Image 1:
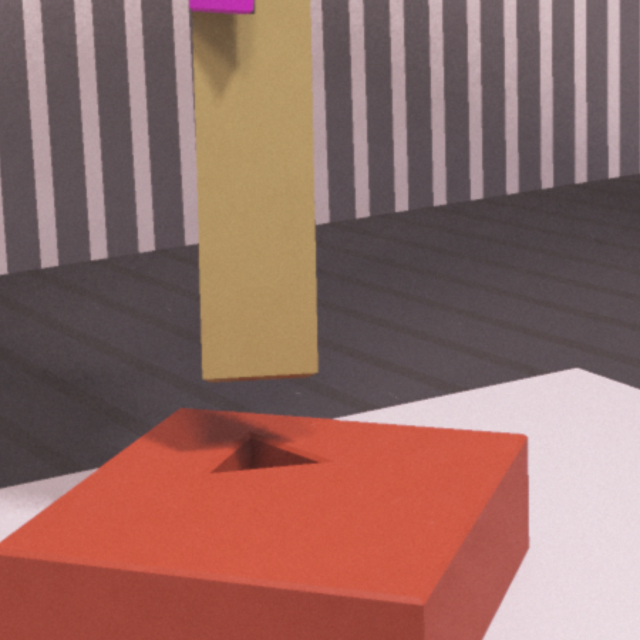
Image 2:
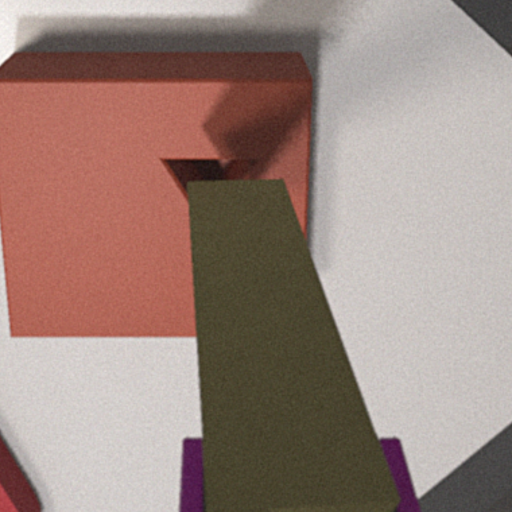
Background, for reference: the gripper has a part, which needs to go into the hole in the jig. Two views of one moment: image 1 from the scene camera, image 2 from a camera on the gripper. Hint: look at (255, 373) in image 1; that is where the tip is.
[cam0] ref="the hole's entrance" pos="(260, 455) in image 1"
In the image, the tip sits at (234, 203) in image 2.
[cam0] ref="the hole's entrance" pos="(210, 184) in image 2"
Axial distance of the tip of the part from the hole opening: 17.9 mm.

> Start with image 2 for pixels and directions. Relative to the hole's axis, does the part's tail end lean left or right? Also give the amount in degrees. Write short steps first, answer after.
Tip at (234, 203)
50 mm back along its center line: (257, 316)
If it were straight, that would be at (241, 318)
The difference has a component of 15.8 px right
At about 4.6 px/mm, that's 15.8 / 4.6 = 3.4 mm
Its tail end leans asin(3.4 / 50) = 4° that way, so its tip points left
Answer: Right, 4 degrees
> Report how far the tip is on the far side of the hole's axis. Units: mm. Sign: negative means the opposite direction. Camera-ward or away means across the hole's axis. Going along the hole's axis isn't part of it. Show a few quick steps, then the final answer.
Image 2: tip at (234, 203), hole at (210, 184)
Image 1: tip at (255, 373), hole at (260, 455)
Let g be the gap along the axis, d the offset away from image 2's camera, and s the offset to the right in image 2
s ≈ 7.3 mm
In image 2 it looks 5.2 mm out along the axis: 0.46 g + 0.89 d - 0.03 s = 5.2
In image 1 it looks 19.5 mm out along the axis: 0.94 g - 0.11 d + 0.31 s = 19.5
Solving: g = 18.0 mm, d = -3.2 mm
Answer: -3.2
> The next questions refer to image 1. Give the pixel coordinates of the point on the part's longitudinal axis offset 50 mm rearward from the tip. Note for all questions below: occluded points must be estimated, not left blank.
(250, 167)
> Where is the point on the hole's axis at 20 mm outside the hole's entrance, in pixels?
(257, 374)
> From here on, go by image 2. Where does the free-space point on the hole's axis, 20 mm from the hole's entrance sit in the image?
(209, 217)
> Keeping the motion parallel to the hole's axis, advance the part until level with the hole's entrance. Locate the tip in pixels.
(233, 175)
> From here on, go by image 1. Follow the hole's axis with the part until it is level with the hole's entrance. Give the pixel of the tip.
(258, 444)
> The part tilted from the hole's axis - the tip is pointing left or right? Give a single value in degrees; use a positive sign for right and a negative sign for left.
-1
